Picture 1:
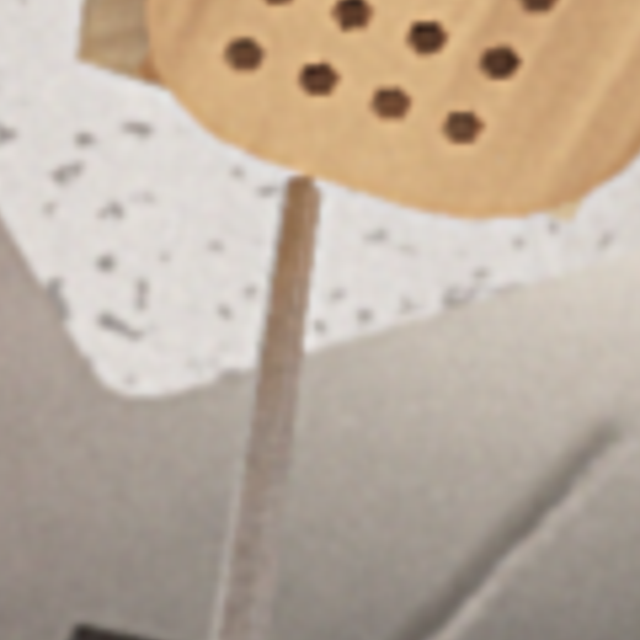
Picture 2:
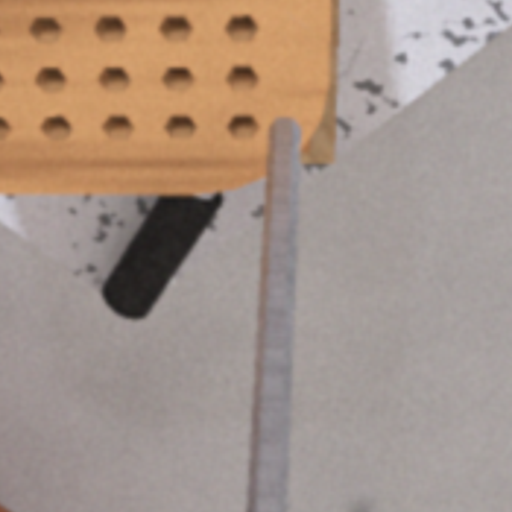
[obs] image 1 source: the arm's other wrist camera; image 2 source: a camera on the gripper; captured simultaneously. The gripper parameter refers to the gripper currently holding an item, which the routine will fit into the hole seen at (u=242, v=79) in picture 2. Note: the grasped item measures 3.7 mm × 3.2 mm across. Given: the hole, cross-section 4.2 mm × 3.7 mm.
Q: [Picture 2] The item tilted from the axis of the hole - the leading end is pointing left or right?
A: right
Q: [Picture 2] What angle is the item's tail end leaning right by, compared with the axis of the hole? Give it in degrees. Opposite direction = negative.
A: -2.8
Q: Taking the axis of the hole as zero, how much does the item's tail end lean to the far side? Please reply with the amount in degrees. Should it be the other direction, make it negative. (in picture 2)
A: 7.9
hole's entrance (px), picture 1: (317, 79)
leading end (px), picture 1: (301, 190)
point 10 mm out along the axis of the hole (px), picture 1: (322, 146)
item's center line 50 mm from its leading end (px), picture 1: (243, 608)
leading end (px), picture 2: (284, 126)
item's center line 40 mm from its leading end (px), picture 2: (271, 415)
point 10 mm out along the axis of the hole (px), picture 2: (241, 127)
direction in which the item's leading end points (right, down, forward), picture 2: [0.04, -0.69, 0.73]
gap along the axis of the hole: 0.0101 m
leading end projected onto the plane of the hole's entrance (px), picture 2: (283, 77)
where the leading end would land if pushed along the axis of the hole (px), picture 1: (298, 121)
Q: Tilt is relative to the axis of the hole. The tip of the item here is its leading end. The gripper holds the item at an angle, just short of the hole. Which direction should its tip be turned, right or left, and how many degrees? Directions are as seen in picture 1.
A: Left, 5.9 degrees
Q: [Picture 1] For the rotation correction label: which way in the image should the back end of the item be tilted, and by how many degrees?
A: Right, 5.9°
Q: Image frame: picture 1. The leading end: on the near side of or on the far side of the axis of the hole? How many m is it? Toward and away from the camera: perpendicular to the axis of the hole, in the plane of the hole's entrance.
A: far side, 0.0046 m
